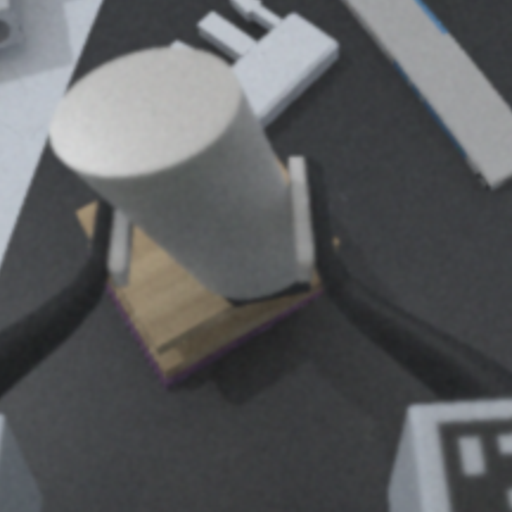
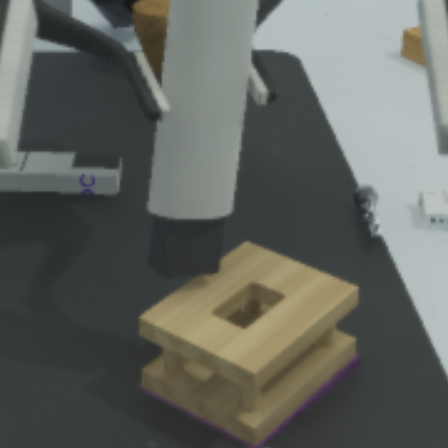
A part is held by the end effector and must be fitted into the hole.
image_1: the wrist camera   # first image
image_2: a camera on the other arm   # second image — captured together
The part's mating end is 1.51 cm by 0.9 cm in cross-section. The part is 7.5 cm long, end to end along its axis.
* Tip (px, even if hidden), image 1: [269, 277]
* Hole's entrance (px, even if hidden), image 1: [209, 223]
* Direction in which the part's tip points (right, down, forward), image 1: [0.25, 0.24, 0.94]
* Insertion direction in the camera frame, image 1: [0.05, 0.42, 0.91]
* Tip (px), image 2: [183, 269]
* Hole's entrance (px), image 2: [248, 304]
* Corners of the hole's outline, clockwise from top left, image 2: [208, 313], [252, 280], [287, 295], [244, 329]
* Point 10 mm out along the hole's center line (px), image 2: [248, 268]
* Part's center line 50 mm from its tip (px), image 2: [207, 64]
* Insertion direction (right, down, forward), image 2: [0.02, 0.89, 0.46]
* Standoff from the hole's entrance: 4 mm
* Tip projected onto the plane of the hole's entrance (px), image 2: [183, 283]
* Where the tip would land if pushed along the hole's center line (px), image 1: [268, 286]

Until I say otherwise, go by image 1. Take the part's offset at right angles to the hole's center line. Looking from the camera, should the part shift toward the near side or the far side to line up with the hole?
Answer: Far side

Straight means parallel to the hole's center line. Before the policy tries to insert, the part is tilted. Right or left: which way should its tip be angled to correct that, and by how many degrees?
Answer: Left, 12 degrees

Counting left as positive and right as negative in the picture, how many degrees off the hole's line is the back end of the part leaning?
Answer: 12°

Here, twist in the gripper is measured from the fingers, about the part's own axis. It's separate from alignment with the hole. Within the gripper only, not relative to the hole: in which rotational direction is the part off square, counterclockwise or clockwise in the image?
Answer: Counterclockwise

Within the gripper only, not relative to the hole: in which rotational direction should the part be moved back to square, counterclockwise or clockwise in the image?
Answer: Clockwise

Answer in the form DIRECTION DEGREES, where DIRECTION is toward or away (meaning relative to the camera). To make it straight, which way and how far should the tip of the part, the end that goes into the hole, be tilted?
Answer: toward 10

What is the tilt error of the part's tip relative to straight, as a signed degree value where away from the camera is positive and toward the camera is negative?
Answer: +10°

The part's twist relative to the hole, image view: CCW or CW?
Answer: CW

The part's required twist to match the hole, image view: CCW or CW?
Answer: CCW

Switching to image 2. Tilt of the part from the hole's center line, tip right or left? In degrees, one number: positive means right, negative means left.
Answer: -8

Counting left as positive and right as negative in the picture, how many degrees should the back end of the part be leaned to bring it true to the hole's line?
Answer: 8°
